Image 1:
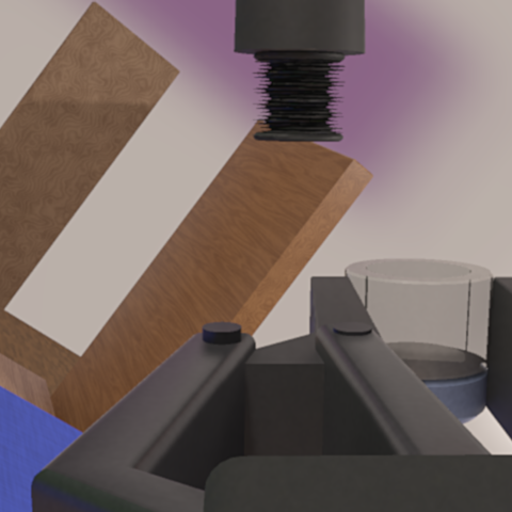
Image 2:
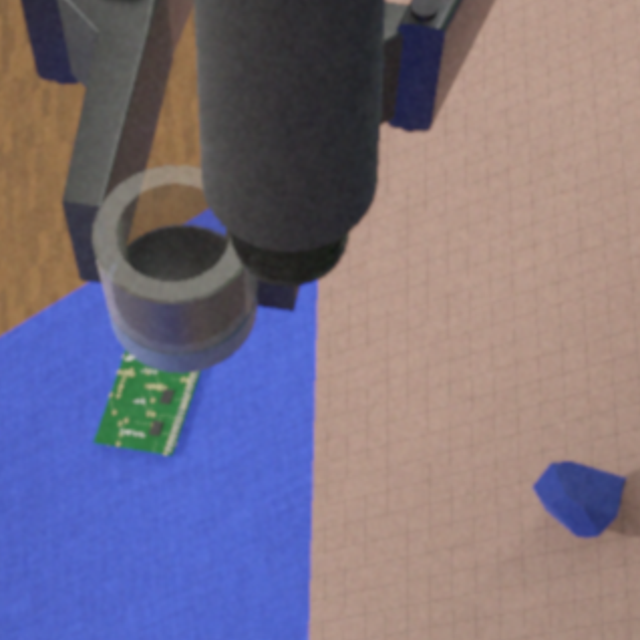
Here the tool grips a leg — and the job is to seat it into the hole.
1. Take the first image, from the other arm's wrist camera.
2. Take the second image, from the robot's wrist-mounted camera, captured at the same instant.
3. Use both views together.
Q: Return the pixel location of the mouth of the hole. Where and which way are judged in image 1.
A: (418, 269)
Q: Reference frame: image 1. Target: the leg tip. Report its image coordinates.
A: (298, 140)
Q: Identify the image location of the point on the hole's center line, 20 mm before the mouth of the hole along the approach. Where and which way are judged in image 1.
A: (423, 146)
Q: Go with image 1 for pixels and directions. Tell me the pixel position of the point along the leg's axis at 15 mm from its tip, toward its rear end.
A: (299, 49)
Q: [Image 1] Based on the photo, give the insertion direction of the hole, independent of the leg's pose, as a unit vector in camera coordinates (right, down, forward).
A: [-0.01, 0.98, 0.21]
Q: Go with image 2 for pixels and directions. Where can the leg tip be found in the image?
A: (289, 238)
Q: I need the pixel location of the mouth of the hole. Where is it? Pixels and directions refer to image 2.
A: (173, 231)
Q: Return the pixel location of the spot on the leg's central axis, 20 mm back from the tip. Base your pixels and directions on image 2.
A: (289, 148)
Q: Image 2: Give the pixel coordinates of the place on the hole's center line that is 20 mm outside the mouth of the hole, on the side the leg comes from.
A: (162, 152)
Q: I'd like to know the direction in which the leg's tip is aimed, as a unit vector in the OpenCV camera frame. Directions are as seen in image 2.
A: [0.00, 0.39, 0.92]
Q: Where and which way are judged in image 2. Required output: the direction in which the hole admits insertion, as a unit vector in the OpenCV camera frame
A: [0.00, 0.39, 0.92]
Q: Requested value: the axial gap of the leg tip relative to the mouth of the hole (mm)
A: 20.3
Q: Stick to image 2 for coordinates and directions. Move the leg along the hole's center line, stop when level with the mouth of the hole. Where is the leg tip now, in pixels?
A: (289, 313)
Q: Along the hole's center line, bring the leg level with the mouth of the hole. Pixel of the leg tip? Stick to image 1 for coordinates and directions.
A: (296, 258)
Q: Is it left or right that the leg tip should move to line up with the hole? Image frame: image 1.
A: right
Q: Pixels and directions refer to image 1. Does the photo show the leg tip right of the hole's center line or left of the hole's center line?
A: left
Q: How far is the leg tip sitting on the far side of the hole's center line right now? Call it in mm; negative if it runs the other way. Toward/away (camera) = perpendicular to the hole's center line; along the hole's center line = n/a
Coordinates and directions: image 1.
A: 8.3
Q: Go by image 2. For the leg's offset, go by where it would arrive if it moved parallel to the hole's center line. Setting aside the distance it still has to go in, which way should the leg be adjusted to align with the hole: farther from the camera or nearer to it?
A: Farther
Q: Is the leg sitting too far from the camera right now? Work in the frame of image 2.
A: No
